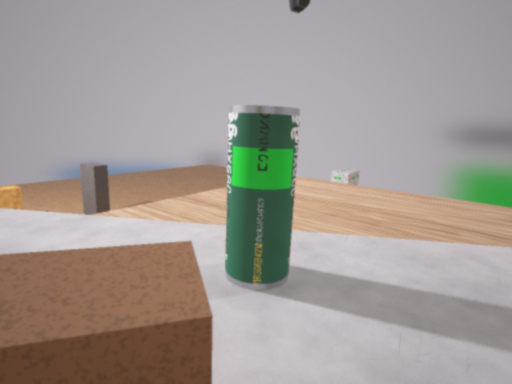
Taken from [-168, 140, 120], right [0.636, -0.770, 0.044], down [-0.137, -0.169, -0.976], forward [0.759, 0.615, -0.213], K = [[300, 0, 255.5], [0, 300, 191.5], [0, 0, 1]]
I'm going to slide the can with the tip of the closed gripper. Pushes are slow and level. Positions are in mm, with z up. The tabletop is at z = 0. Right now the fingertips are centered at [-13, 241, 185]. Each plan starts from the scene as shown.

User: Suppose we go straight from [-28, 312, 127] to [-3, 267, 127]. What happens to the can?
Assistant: It starts to tip over.

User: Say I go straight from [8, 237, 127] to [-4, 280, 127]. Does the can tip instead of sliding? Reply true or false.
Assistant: true
